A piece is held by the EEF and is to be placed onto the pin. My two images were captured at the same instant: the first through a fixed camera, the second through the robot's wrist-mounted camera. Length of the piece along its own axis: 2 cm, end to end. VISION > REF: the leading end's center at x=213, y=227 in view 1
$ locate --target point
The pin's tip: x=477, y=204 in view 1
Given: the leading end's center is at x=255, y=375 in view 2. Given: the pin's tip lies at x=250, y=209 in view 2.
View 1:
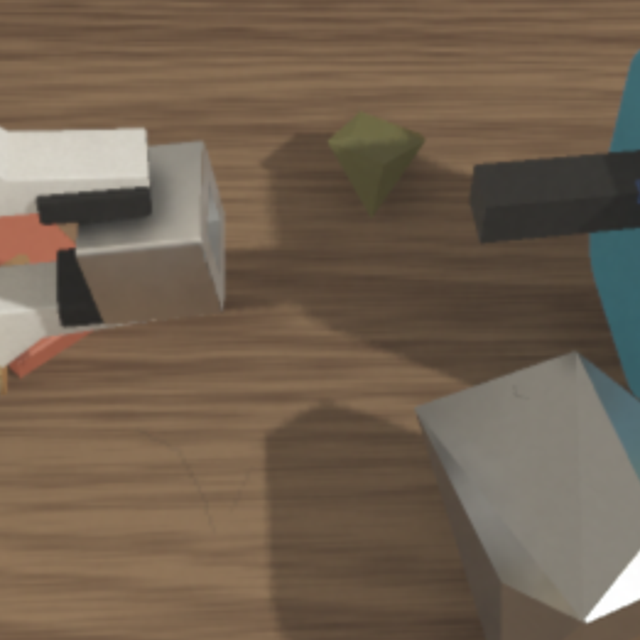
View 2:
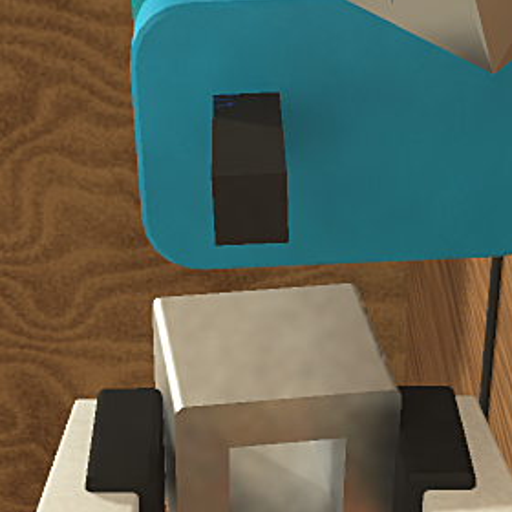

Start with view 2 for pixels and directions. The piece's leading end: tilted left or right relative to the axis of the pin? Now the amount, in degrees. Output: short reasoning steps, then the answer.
Leading end at x=255, y=375
10 mm back along its center line: x=270, y=429
If it were straight, that would be at x=256, y=422
The difference has a component of 13.4 px right
At about 9.85 px/mm, that's 13.4 / 9.85 = 1.4 mm
Its tail end leans asin(1.4 / 10) = 8° that way, so its leading end points left
So: 8° left
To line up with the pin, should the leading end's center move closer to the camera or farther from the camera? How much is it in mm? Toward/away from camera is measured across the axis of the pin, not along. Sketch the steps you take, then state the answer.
View 2: leading end at x=255, y=375, pin at x=250, y=209
View 1: leading end at x=213, y=227, pin at x=477, y=204
Let g be the gap along the axis, d the offset away from view 2's camera, and s the offset to the right in view 2
s ≈ -0.1 mm
In view 2 it looks 17.5 mm out along the axis: 0.38 g + 0.92 d = 17.5
In view 1 it looks 44.4 mm out along the axis: 0.98 g + 0.13 d + 0.16 s = 44.4
Solving: g = 45.3 mm, d = 0.3 mm
So: 0.3 mm closer
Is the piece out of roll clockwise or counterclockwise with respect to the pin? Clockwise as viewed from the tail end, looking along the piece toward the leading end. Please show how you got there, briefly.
Across its leading end, its midline runs from x=154, y=383 to x=353, y=367
Matched to the pin, that would run from x=154, y=386 to x=353, y=364
So it's rolled about 2° clockwise
So: Clockwise
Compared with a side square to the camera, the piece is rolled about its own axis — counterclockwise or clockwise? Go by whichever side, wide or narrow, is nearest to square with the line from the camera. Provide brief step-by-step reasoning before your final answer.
Across its leading end, its midline runs from x=154, y=383 to x=353, y=367
Square to the camera, that would run from x=158, y=402 to x=352, y=348
So it's rolled about 13° clockwise
So: Clockwise
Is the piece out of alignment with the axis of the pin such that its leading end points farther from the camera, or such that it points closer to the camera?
Closer
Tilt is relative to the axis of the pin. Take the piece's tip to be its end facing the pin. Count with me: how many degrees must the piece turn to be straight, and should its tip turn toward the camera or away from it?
6 degrees, away from the camera.
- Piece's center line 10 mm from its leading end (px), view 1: x=154, y=233
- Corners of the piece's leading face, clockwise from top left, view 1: x=203, y=137, x=225, y=214, x=223, y=316, x=201, y=241
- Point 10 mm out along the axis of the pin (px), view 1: x=420, y=209
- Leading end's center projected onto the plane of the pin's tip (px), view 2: x=249, y=211
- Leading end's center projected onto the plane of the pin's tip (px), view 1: x=477, y=202
